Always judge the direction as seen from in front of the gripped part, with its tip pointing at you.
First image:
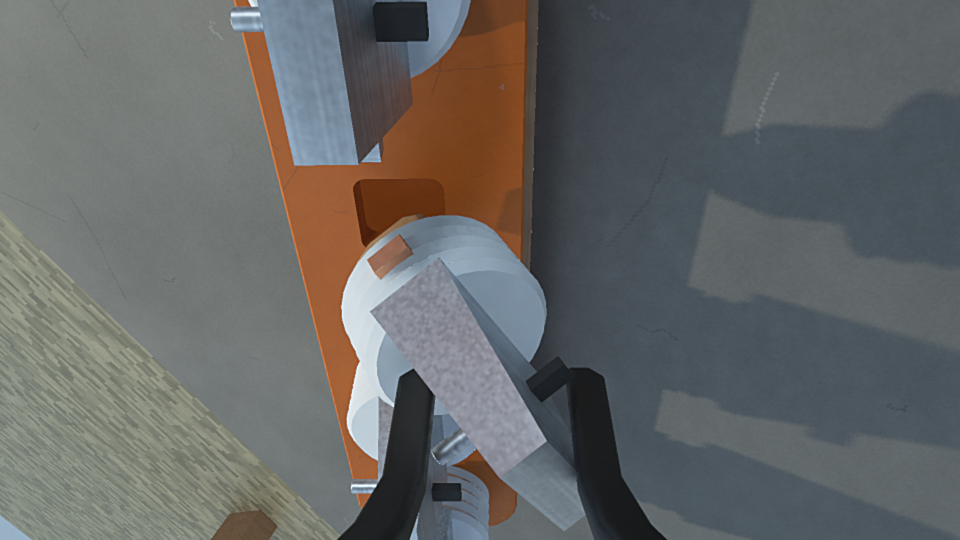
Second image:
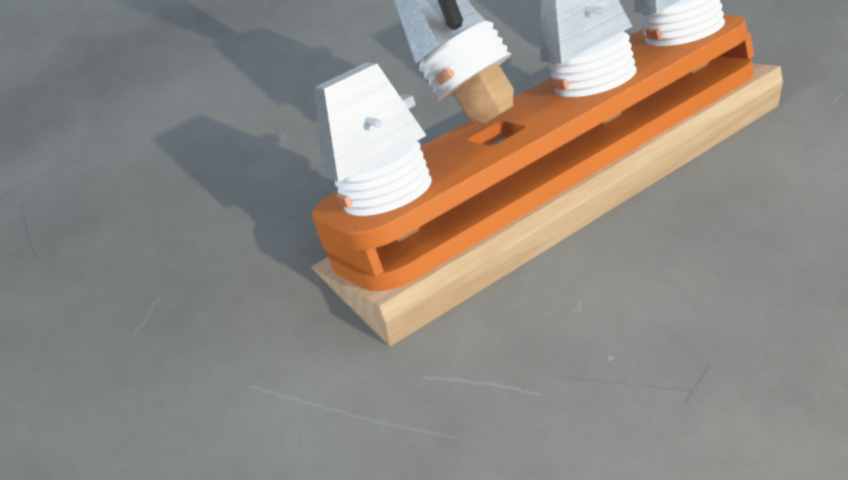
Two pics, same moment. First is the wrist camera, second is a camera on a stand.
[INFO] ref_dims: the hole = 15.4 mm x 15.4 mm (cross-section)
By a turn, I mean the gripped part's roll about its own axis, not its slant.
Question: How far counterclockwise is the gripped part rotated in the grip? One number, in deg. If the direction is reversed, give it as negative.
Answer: -29
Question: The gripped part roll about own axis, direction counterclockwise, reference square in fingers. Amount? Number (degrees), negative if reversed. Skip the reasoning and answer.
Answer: -29
